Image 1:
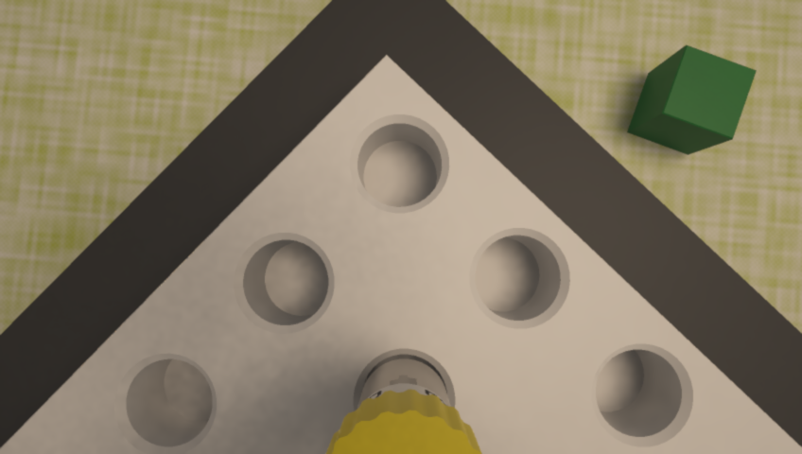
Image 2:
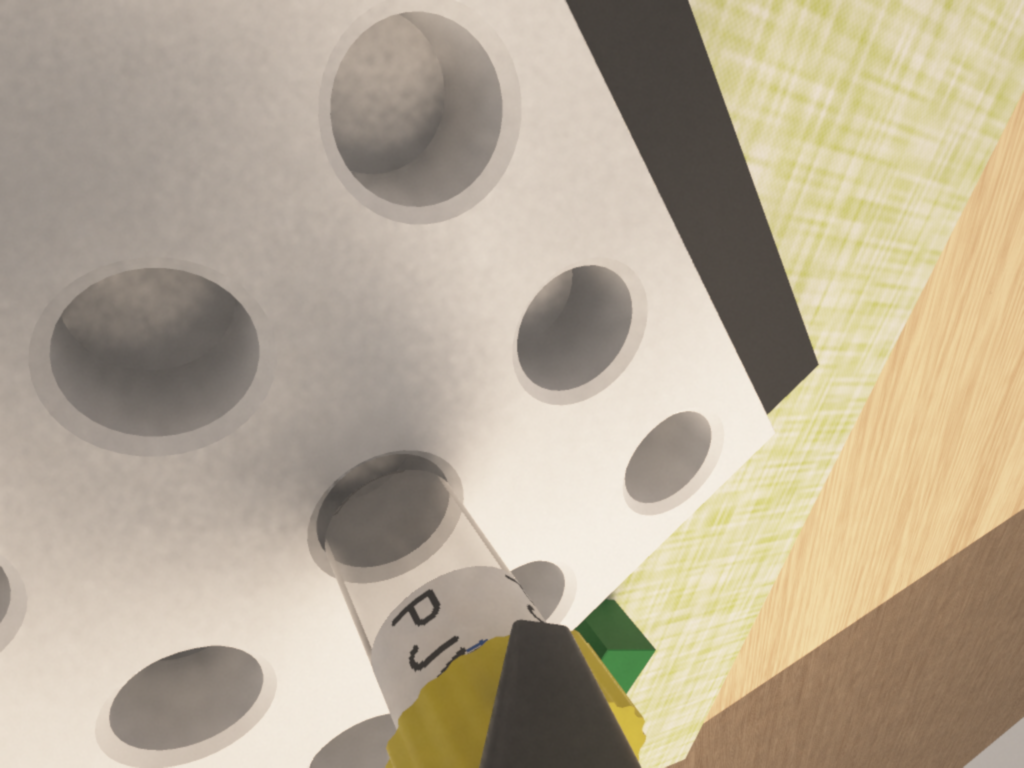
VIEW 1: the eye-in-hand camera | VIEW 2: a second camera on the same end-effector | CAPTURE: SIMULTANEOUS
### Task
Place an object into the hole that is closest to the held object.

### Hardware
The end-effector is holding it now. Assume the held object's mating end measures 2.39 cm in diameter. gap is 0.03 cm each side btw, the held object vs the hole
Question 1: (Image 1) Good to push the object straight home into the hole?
Yes. It's lined up and straight, so guide it straight in.
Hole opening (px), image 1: (404, 400)
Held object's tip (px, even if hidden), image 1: (404, 401)
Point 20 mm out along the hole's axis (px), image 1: (404, 426)
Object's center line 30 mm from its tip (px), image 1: (404, 446)
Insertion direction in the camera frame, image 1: [0.00, 0.05, 1.00]
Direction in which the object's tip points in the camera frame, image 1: [0.00, 0.04, 1.00]
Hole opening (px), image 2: (389, 519)
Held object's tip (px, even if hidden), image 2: (392, 524)
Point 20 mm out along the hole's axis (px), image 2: (433, 598)
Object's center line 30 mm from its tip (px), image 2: (463, 655)
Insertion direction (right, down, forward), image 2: [-0.47, -0.46, 0.75]
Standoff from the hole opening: 1 mm
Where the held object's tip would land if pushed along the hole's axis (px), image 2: (389, 519)
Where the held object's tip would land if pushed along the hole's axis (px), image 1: (404, 400)
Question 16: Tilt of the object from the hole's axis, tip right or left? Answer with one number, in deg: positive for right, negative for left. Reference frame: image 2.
0
